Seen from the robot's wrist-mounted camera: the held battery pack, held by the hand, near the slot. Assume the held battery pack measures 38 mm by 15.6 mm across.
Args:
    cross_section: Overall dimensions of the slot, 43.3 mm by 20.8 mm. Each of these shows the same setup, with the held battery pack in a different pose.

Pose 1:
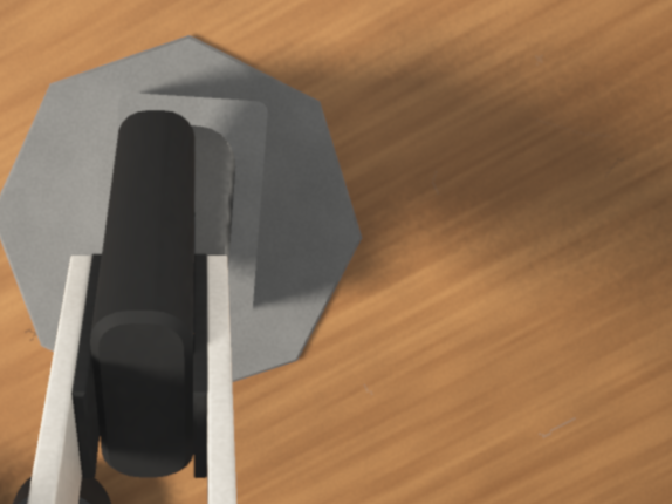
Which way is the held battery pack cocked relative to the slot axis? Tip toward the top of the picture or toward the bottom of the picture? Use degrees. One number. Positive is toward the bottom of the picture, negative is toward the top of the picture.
-28.1
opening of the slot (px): (186, 221)

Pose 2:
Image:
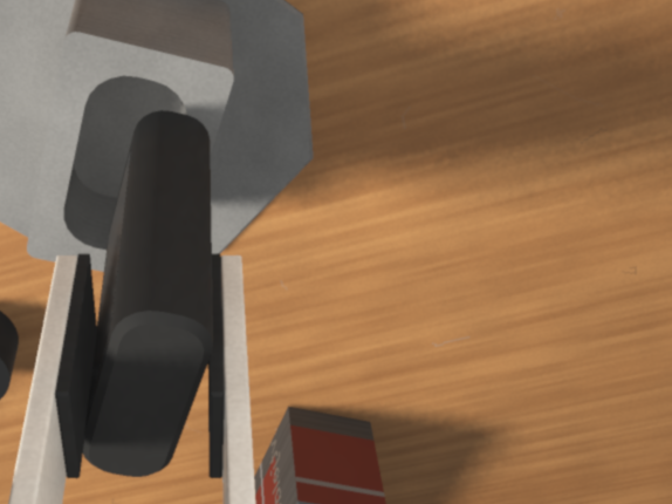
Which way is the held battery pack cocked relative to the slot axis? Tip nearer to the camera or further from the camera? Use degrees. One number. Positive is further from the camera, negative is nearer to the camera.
0.0
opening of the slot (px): (123, 170)

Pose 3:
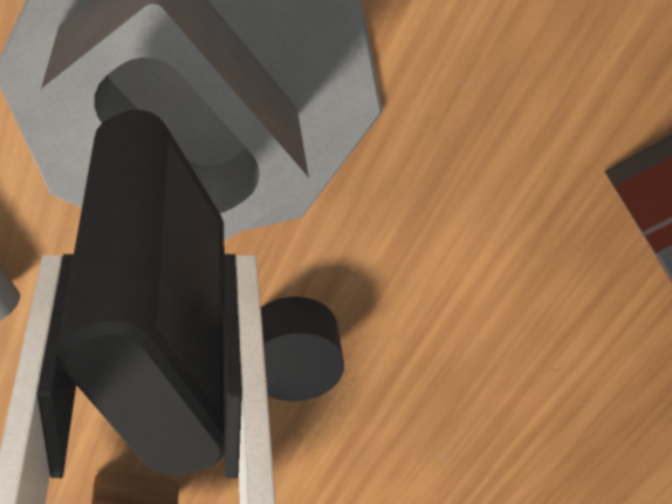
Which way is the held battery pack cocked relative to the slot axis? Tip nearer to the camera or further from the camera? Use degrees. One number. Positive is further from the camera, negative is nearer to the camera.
-2.0
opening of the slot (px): (179, 140)

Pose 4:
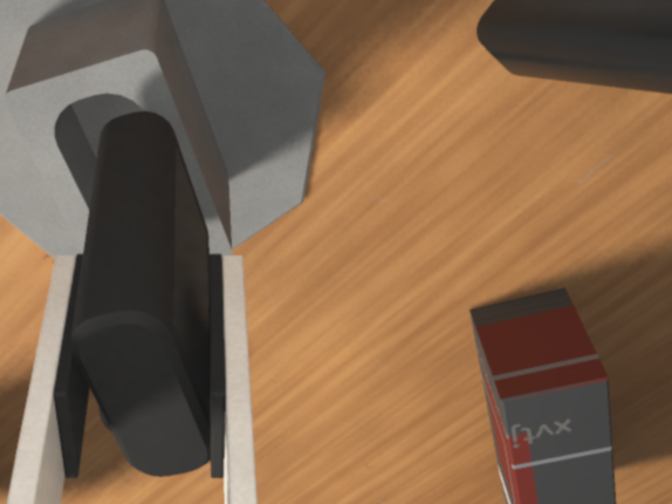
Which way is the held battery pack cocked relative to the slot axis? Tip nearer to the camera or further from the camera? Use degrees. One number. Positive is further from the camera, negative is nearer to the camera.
+0.3
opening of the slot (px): (124, 181)

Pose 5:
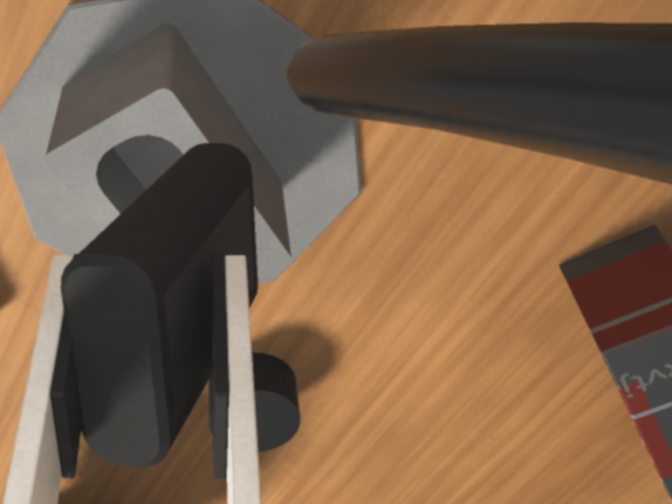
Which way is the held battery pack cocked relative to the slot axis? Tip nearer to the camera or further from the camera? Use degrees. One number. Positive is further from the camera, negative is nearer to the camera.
+14.1
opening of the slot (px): (173, 212)

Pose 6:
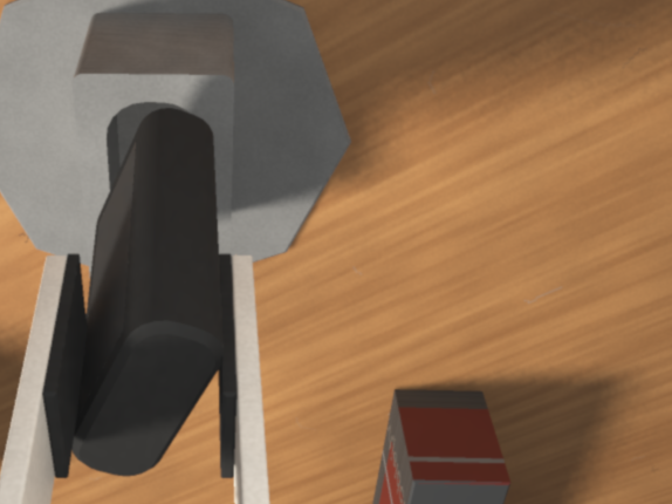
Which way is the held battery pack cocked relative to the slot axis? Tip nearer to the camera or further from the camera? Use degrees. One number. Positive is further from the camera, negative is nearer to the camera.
-3.4
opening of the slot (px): (156, 190)

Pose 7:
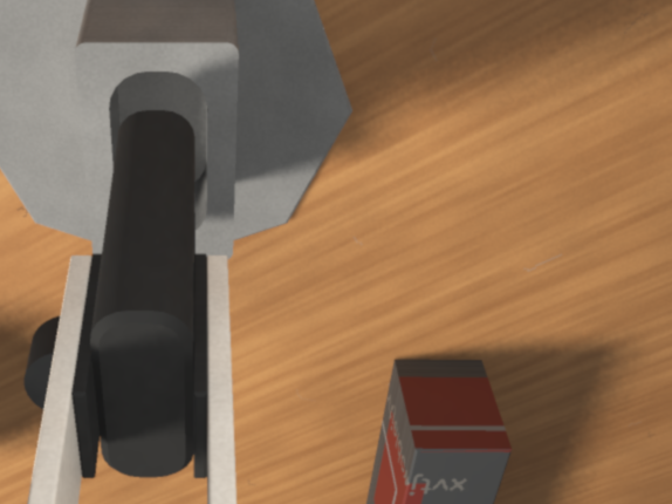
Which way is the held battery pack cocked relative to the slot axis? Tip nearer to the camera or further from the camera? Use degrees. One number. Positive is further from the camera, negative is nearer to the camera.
0.0
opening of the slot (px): (159, 161)
